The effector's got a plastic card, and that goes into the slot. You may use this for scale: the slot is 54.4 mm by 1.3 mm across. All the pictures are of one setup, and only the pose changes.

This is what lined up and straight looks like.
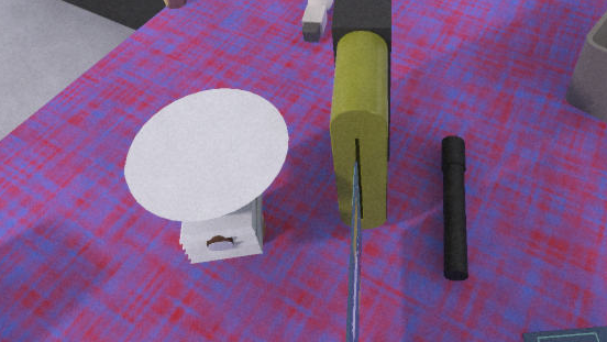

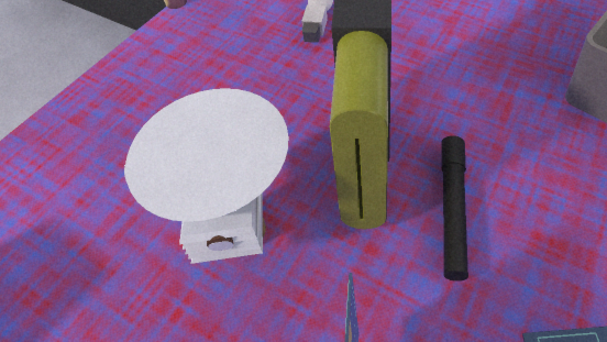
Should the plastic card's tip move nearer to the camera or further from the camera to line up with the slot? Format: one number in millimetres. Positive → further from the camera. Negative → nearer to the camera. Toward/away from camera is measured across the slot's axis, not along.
-0.1
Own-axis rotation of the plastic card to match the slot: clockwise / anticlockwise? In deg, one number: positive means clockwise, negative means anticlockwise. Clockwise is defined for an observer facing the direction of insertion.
0
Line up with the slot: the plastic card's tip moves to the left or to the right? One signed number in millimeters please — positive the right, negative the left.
0.0
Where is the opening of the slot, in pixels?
[359, 183]

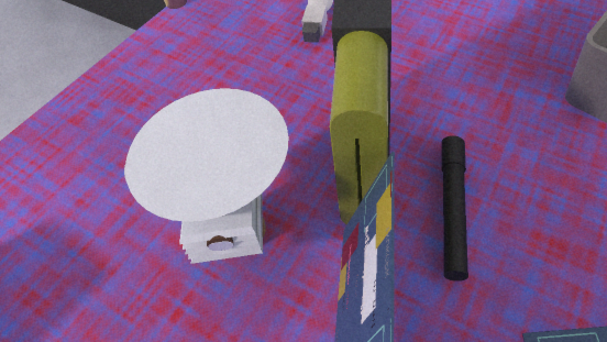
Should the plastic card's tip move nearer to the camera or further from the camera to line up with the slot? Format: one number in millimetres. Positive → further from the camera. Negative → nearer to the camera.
-0.8
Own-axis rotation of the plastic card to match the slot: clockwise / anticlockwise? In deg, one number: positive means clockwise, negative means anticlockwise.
-20
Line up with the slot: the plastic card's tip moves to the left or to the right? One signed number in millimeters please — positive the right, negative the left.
-2.8
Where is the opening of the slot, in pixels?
[359, 183]

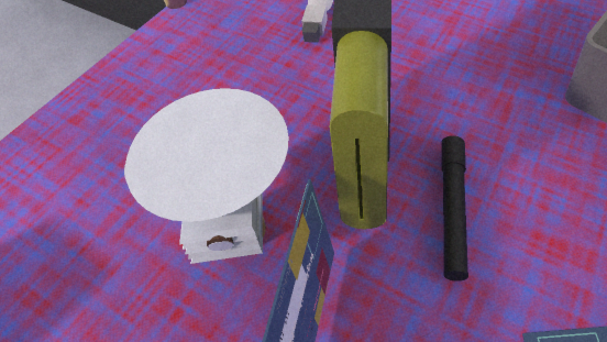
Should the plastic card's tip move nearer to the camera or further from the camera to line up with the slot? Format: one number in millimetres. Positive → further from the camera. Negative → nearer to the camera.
-9.3
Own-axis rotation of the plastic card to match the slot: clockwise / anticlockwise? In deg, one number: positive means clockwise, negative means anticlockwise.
+5
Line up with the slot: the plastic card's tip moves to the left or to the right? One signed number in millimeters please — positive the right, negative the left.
+12.7
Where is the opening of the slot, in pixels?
[359, 183]

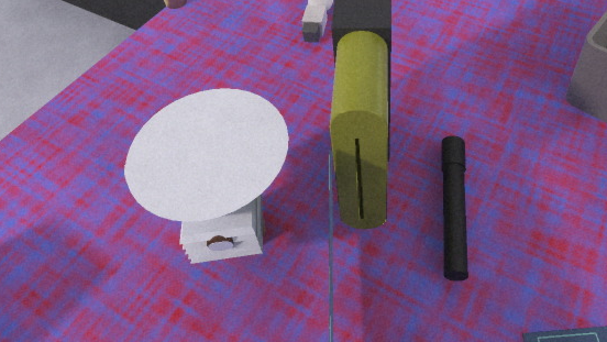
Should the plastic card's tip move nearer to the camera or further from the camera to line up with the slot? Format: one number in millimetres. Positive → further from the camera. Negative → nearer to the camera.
-5.1
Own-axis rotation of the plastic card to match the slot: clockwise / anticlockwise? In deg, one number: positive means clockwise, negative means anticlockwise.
-4
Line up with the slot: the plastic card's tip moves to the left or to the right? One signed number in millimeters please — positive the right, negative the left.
+10.7
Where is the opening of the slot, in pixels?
[359, 183]

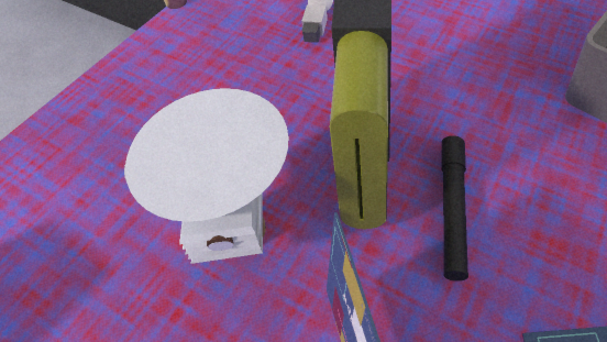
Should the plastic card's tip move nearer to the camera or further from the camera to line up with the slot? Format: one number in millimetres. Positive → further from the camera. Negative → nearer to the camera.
0.0
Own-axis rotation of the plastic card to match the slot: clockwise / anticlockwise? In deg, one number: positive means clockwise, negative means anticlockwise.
-7
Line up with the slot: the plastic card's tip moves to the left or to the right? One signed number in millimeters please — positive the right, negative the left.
+8.6
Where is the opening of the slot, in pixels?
[359, 183]

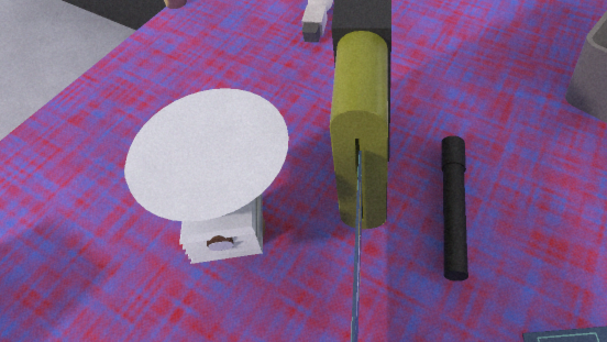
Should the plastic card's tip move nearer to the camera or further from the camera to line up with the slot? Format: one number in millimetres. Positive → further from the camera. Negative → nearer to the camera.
-4.5
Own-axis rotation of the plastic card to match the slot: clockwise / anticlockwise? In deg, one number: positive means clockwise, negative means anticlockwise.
-2
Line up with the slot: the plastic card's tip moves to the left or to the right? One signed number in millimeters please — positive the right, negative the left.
-0.5
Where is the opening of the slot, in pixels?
[359, 183]

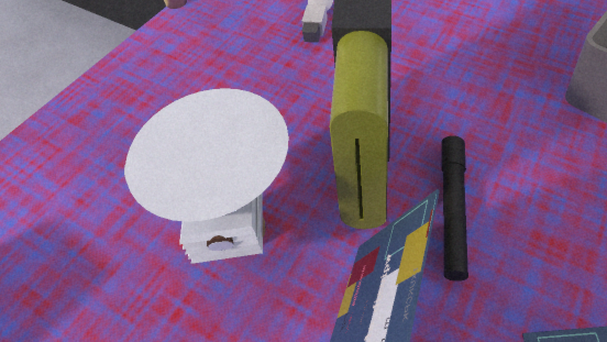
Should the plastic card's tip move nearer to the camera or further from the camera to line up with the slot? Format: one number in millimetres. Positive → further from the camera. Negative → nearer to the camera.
-1.3
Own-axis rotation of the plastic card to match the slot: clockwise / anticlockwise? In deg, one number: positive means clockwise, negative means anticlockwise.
-30
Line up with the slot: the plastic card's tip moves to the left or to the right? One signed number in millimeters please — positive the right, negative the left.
-13.2
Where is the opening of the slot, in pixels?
[359, 183]
